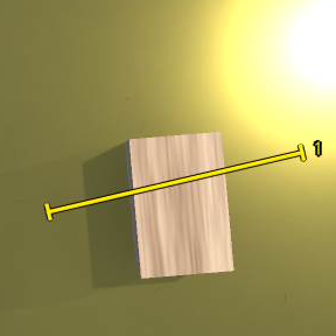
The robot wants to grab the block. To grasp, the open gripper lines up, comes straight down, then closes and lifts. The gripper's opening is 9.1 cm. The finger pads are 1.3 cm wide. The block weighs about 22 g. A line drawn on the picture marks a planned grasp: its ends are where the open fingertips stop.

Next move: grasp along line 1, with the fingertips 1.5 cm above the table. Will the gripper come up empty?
No.
